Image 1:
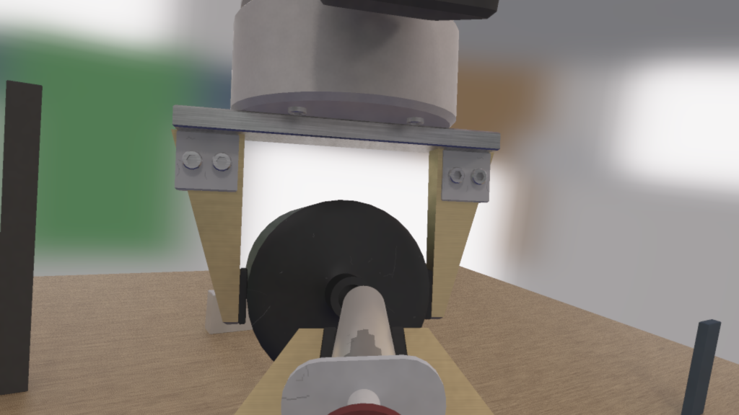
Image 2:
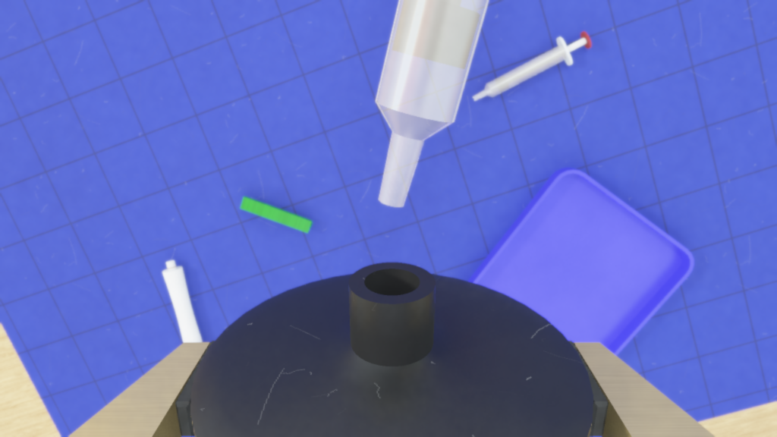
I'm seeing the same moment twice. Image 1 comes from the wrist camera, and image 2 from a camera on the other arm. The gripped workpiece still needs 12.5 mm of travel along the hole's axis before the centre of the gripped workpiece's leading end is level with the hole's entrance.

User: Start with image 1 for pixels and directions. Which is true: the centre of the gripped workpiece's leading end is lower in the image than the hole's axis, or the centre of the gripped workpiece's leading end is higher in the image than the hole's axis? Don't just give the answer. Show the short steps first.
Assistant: Tip at (363, 297), hole at (352, 298)
Gap along the axis ≈ 12.5 mm
Pushed straight in, it lands at (352, 290)
Its miss has a component of 7.9 px up in the image
Scale that way ≈ 3.61 px/mm
Offset = 7.9 / 3.61 = 2.2 mm
Answer: Higher

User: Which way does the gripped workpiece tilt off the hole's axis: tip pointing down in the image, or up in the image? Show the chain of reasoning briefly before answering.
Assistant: Tip at (363, 297)
50 mm back along its center line: (363, 360)
If it were straight, that would be at (441, 343)
The difference has a component of 14.3 px down in the image
At about 6.58 px/mm, that's 14.3 / 6.58 = 2.2 mm
Its tail end leans asin(2.2 / 50) = 3° that way, so its tip points up in the image
Answer: Up

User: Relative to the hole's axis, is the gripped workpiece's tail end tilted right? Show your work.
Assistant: Tip at (363, 297)
50 mm back along its center line: (363, 360)
If it were straight, that would be at (441, 343)
The difference has a component of 75.1 px left
At about 6.21 px/mm, that's 75.1 / 6.21 = 12.1 mm
Its tail end leans asin(12.1 / 50) = 14° that way, so its tip points right
Answer: No

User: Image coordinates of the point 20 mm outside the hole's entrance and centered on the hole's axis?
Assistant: (370, 310)

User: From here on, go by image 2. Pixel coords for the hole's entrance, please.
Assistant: (392, 281)

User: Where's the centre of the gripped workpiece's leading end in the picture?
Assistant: (391, 202)

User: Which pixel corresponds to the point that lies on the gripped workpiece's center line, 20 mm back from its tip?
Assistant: (433, 40)

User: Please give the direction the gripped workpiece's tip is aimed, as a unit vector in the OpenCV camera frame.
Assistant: [-0.24, 0.92, 0.31]

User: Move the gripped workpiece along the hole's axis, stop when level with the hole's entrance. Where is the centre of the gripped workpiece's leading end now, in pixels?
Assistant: (391, 289)

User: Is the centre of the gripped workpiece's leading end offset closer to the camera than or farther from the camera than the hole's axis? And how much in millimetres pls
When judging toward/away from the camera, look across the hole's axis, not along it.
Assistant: Closer, 2.2 mm

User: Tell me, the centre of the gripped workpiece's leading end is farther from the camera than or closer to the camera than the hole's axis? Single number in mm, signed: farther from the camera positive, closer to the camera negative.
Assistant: -2.2
